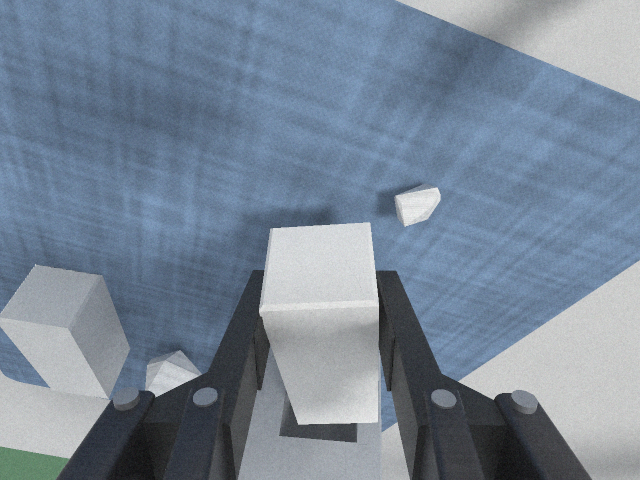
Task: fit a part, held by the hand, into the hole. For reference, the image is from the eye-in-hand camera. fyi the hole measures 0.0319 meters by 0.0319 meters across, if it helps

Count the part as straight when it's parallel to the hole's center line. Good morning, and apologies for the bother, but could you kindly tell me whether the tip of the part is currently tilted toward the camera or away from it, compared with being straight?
Toward
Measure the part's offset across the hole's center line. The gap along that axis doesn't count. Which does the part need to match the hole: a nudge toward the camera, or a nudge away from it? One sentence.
It needs a nudge toward the camera.
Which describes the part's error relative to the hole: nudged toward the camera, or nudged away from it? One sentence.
It's nudged away from the camera.
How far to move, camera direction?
2 mm toward the camera.
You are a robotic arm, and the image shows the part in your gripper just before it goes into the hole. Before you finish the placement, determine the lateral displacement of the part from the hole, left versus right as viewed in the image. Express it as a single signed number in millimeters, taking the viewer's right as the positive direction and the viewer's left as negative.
+7 mm
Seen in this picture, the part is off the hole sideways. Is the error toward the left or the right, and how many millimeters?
Toward the right, 7 mm
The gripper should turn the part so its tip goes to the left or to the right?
So the tip goes to the left.
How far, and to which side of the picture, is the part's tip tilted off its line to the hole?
4° to the right
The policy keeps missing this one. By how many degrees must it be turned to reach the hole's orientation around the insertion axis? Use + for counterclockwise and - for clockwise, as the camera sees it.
-5°
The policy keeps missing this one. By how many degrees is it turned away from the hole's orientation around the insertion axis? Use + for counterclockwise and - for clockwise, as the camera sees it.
5°
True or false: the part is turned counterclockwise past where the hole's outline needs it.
True
